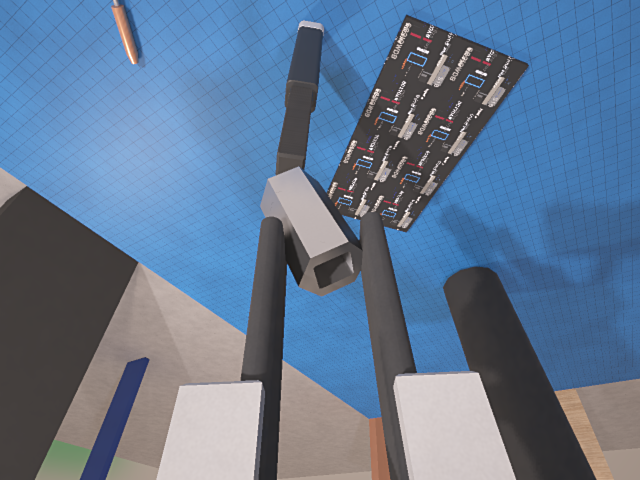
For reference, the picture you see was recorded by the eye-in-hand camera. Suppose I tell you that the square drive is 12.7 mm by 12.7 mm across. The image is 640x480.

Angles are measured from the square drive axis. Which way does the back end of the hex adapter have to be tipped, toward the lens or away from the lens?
Away from the lens
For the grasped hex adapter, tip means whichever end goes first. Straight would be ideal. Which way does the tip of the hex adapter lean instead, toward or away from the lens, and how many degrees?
Away from the lens, 6°
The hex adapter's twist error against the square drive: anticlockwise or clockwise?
The twist error is anticlockwise.
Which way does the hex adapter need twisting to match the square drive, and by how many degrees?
Clockwise, 18°
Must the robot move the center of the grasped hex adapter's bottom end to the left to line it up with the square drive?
yes
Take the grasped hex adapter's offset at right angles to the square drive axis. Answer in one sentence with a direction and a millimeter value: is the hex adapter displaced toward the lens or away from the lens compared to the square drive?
It is displaced 1 mm toward the lens.
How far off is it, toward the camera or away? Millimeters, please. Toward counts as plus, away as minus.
+1 mm
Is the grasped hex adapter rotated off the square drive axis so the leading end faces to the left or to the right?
left
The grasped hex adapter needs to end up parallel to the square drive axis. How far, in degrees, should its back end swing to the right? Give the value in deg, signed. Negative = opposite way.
-25
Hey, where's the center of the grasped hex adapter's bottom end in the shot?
[289, 193]
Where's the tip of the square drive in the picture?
[290, 168]
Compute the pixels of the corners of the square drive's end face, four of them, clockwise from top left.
[278, 156], [303, 159], [300, 179], [277, 175]
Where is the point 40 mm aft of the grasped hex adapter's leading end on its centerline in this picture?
[329, 262]
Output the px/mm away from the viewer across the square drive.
1.8
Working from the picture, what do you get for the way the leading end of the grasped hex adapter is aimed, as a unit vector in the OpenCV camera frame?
[-0.39, -0.66, 0.64]
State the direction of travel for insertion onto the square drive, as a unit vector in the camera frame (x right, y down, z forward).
[0.04, -0.73, 0.68]
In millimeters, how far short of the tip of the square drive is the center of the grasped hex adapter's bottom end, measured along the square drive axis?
18 mm
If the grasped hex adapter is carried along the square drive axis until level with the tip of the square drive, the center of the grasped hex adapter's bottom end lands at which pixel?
[293, 166]
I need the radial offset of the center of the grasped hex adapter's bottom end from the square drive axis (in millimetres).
2 mm
